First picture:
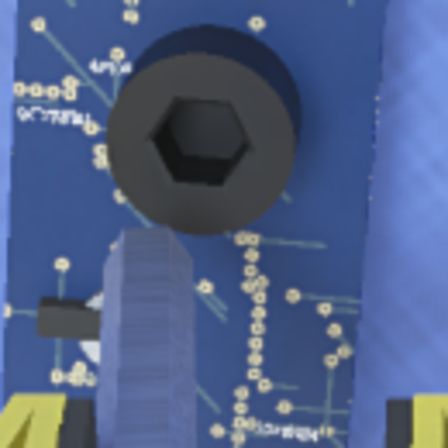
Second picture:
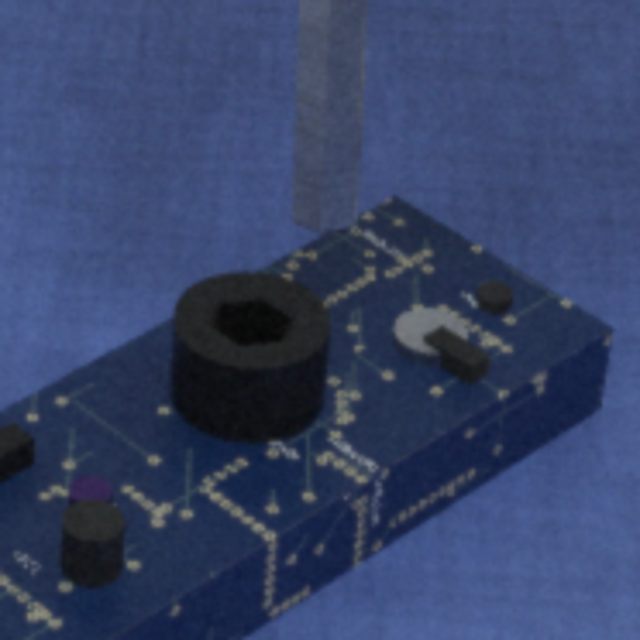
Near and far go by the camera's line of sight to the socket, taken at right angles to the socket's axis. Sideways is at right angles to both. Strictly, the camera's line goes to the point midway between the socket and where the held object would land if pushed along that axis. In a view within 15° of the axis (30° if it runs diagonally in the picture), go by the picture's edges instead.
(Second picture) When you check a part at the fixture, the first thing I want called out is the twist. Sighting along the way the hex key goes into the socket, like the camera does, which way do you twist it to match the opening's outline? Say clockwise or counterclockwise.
clockwise
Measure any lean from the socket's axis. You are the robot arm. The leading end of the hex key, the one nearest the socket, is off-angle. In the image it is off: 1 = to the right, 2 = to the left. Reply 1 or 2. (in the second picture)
1
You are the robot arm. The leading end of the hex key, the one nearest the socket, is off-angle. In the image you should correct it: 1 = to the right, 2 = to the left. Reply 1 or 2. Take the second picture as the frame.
2
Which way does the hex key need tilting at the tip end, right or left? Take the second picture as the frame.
Left
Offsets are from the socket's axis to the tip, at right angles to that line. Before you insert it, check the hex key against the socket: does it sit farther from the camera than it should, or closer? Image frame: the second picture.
Farther
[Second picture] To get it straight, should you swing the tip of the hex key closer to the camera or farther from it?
farther
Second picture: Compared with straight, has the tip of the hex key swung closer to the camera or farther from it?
closer
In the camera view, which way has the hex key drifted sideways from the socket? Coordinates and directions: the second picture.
To the right
